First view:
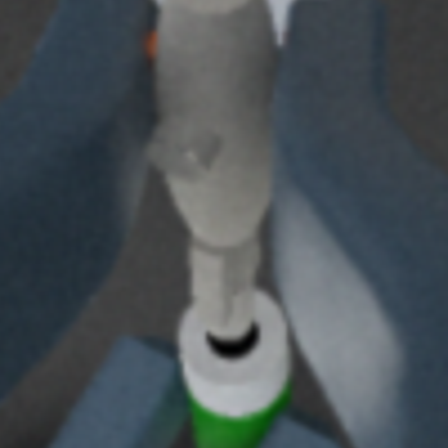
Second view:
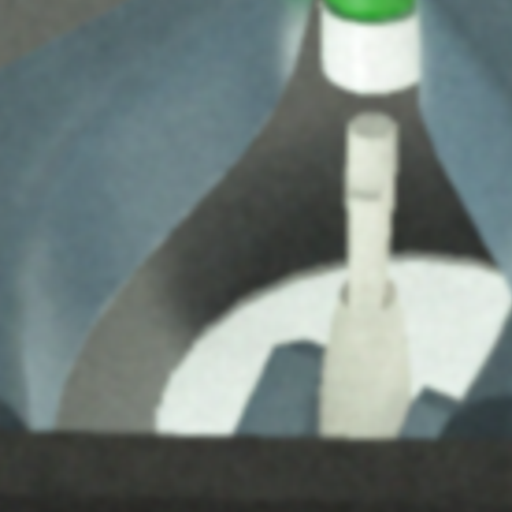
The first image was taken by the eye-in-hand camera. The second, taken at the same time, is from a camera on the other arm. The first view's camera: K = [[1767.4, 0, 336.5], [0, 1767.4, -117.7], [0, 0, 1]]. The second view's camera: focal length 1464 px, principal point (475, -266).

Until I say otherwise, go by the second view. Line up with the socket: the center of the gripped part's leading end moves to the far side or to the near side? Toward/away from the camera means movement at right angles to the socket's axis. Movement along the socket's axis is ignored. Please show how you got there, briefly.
The second view: tip at (371, 126), socket at (376, 62)
The first view: tip at (228, 316), socket at (233, 335)
Let g be the gap along the axis, d the offset away from the second view's camera, and s the offset to the right in the second view
s ≈ -0.6 mm
In the second view it looks 5.8 mm out along the axis: 0.85 g - 0.52 d = 5.8
In the first view it looks 1.6 mm out along the axis: 0.42 g + 0.67 d + 0.61 s = 1.6
Solving: g = 6.2 mm, d = -1.0 mm
Answer: Far side
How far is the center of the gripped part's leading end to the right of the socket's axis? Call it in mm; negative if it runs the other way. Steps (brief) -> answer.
Tip at (371, 126), socket at (376, 62)
Gap along the axis ≈ 6.2 mm
Pushed straight in, it lands at (370, 68)
Its miss has a component of 6.5 px left
Scale that way ≈ 10.72 px/mm
Offset = 6.5 / 10.72 = 0.6 mm
Answer: -0.6
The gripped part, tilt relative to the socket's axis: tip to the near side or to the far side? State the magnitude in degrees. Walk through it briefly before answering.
Tip at (371, 126)
30 mm back along its center line: (367, 381)
If it were straight, that would be at (377, 382)
The difference has a component of 1.9 px to the far side
At about 7.33 px/mm, that's 1.9 / 7.33 = 0.3 mm
Its tail end leans asin(0.3 / 30) = 1° that way, so its tip points to the near side
Answer: Near side, 1 degree
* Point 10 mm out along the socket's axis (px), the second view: (378, 153)
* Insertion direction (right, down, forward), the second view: [0.00, -0.95, -0.32]
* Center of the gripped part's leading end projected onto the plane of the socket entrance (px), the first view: (232, 346)
